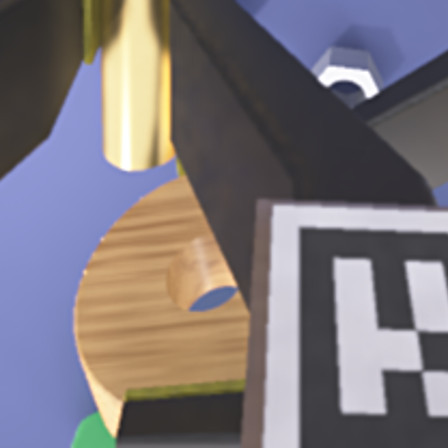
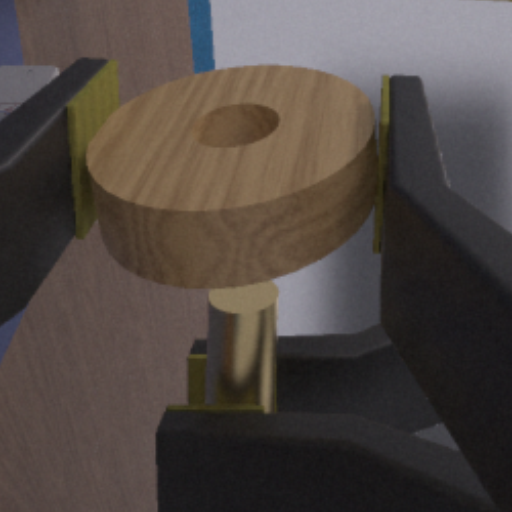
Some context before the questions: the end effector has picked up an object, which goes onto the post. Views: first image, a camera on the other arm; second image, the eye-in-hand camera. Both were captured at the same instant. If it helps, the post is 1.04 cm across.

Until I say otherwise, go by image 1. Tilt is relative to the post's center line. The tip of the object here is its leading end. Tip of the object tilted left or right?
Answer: Left
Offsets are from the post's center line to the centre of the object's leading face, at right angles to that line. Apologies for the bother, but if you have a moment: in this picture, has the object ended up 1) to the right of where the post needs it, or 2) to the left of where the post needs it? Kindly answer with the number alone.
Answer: 1
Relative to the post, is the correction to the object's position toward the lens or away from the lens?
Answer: Away from the lens
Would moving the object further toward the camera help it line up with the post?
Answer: No
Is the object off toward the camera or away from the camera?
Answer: toward the camera
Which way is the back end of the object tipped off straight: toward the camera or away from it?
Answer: The back end is tipped away from the camera.
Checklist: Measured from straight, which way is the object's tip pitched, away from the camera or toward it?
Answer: The tip is pitched 3.8° toward the camera.
